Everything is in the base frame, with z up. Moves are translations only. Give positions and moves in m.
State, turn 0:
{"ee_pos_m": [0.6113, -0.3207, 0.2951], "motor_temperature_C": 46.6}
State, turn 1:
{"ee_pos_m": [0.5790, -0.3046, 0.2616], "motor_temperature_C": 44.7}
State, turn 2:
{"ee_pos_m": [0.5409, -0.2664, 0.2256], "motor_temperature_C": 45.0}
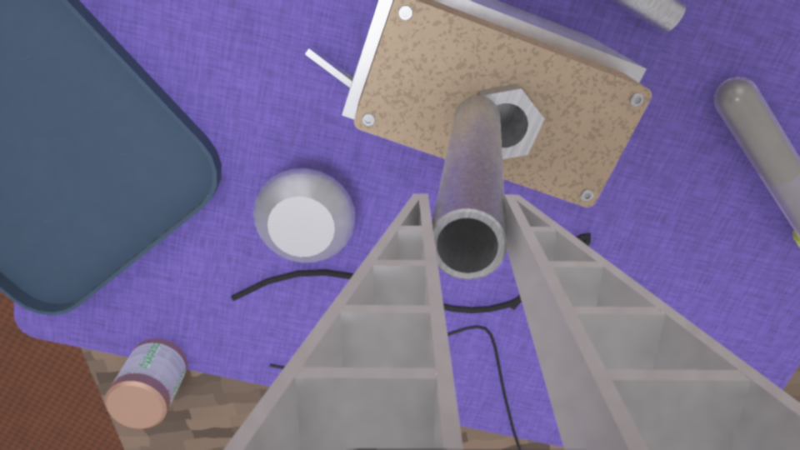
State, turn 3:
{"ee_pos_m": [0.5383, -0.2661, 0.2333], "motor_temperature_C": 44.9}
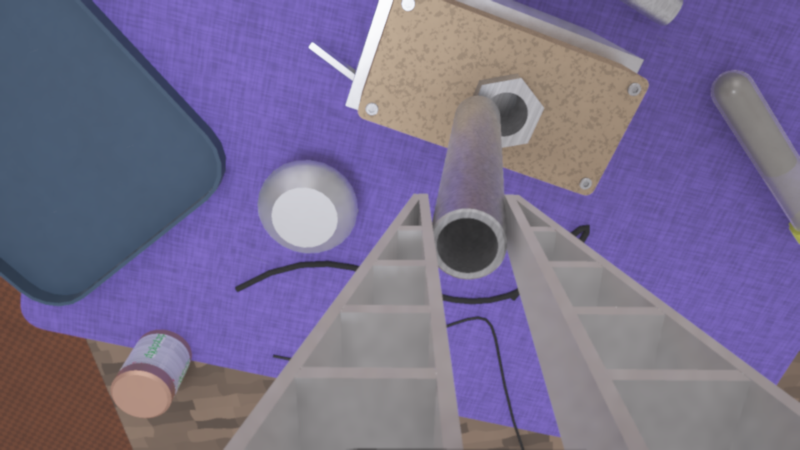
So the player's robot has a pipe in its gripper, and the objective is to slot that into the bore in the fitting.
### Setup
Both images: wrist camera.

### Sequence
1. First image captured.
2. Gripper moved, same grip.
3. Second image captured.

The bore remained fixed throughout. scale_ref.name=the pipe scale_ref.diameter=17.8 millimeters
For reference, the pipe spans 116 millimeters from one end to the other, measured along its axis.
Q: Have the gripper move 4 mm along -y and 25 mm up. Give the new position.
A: [0.5383, -0.2701, 0.2583]

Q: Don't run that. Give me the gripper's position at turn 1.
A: [0.5790, -0.3046, 0.2616]
